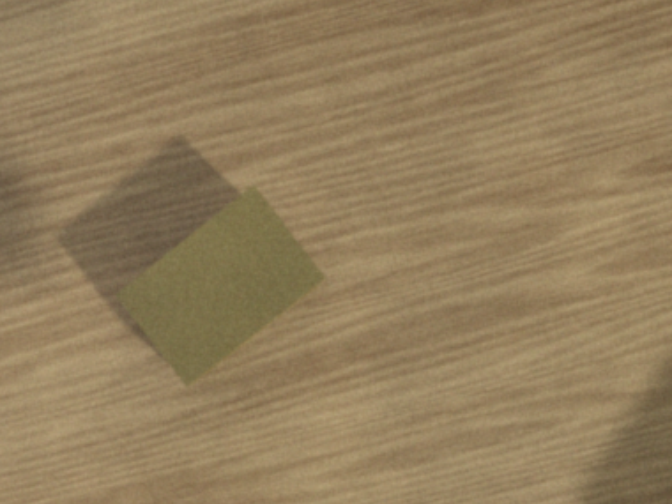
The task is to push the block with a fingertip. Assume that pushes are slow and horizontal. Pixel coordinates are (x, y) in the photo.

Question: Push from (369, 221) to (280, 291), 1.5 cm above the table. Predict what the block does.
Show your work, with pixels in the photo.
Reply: In the photo, it goes mostly left.
The center of mass is at (221, 290).
The push's line passes below the center of mass.
Pushing left, below the center of mass, turns it clockwise.
Answer: It slides, and turns clockwise by about 15° (seen from above).
